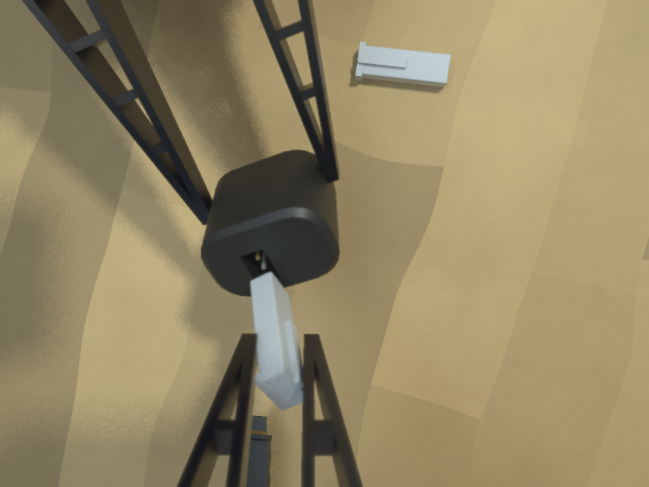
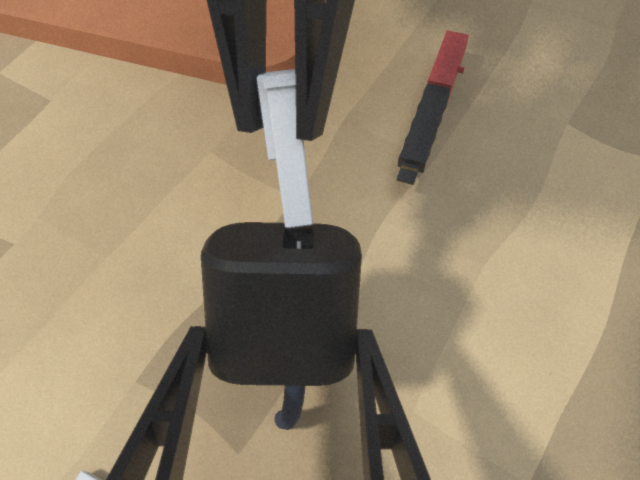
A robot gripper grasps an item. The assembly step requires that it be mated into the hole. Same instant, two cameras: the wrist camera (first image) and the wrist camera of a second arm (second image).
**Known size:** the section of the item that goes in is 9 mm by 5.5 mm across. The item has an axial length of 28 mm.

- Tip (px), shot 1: [269, 288]
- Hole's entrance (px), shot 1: [260, 267]
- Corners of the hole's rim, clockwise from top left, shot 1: [239, 256], [263, 248], [280, 278], [257, 285]
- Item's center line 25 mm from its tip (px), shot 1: [281, 377]
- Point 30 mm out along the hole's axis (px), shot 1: [248, 377]
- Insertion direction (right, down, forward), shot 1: [-0.02, -0.63, 0.78]
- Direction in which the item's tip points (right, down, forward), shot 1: [-0.17, -0.62, 0.77]
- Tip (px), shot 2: [298, 219]
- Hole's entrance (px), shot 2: [298, 238]
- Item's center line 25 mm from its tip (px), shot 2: [282, 91]
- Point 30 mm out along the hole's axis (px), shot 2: [300, 78]
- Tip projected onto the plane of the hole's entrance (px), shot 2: [298, 228]
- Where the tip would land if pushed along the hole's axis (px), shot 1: [270, 282]
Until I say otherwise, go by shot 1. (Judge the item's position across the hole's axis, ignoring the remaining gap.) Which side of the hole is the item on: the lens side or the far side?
the far side
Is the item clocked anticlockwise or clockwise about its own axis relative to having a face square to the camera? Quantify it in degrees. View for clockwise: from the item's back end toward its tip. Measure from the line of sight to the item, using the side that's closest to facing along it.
Anticlockwise, 23.4°
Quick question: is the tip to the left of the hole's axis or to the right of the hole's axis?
Right
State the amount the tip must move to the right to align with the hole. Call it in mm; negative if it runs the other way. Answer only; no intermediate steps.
-3
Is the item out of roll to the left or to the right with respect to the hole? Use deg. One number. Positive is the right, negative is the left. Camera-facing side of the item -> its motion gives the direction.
-4.1
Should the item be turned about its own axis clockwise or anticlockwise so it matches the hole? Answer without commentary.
Clockwise
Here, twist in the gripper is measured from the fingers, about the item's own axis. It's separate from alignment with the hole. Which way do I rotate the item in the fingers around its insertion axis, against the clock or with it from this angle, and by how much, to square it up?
With the clock, 27.0°
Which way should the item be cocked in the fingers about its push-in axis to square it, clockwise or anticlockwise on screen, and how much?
clockwise, 27.0°
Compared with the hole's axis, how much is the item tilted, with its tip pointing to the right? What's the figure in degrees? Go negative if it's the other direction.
-8.3
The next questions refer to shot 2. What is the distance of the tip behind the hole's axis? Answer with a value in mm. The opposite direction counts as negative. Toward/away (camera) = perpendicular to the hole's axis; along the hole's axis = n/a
5
